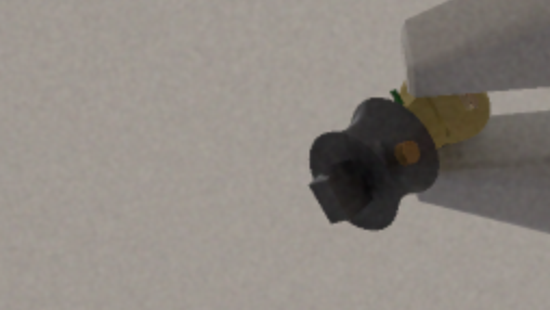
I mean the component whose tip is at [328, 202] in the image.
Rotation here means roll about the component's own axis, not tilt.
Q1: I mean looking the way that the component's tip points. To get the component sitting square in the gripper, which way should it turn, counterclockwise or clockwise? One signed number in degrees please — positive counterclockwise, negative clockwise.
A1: 31.9
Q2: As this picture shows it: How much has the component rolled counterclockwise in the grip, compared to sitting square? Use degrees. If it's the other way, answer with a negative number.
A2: 31.9
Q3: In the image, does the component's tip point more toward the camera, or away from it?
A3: toward
